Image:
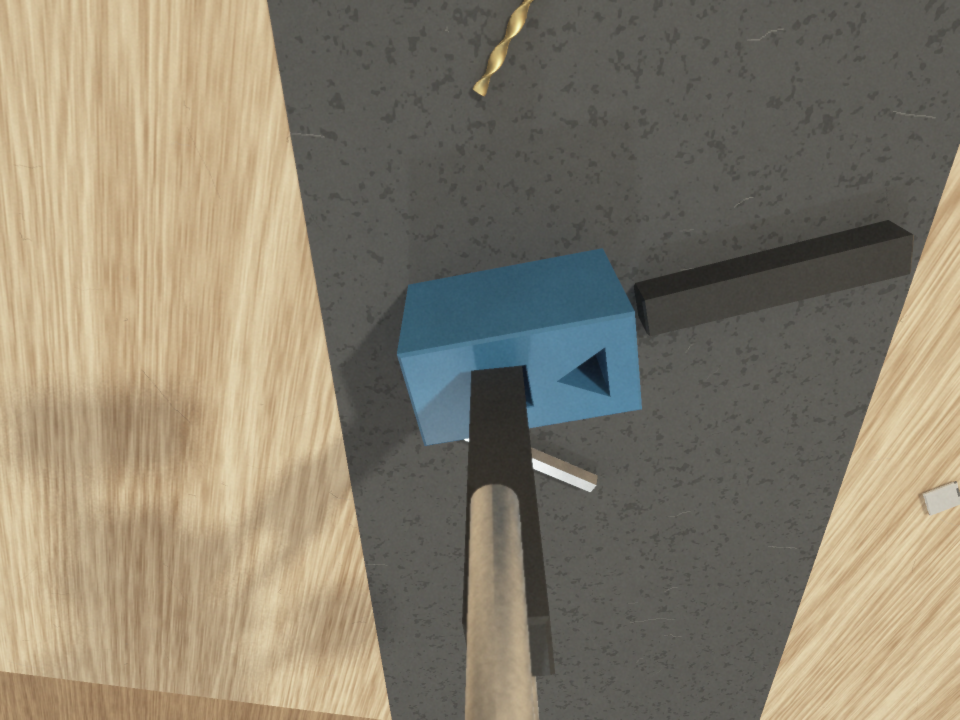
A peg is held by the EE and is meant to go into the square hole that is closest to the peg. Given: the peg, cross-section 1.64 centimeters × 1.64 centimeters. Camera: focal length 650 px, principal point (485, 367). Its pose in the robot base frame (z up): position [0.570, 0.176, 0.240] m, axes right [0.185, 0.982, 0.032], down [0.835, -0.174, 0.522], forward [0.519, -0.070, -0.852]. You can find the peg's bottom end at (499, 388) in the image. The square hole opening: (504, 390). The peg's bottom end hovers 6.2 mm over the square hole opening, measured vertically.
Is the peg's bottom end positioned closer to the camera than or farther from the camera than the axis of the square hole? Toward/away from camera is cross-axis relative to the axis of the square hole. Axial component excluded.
closer

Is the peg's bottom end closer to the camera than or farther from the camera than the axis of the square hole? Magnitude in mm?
5.2 mm closer

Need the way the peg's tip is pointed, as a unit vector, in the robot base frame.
[0.07, 0.02, -1.00]

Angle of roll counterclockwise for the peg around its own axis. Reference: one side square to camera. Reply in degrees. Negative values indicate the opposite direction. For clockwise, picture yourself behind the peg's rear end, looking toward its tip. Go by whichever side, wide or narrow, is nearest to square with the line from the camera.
4

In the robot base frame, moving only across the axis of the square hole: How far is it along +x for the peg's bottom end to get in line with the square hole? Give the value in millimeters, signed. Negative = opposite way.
5.3

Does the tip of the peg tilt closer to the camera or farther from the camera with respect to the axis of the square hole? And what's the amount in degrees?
4 degrees farther

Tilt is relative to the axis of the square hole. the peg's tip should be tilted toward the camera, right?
yes

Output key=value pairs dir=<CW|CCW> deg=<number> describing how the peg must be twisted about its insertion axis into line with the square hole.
dir=CCW deg=4

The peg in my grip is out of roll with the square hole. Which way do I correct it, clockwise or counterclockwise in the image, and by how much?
Counterclockwise, by 4°.

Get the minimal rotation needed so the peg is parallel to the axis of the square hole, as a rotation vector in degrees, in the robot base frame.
[-1, 4, 0]

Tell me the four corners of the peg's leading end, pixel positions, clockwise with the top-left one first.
(474, 371), (519, 366), (522, 405), (479, 409)

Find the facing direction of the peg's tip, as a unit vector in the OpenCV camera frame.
[0.00, -0.47, 0.88]

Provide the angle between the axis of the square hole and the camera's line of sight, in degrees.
34

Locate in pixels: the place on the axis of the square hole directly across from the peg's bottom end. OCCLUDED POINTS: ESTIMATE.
(506, 400)

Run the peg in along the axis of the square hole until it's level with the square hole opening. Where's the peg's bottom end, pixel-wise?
(498, 378)
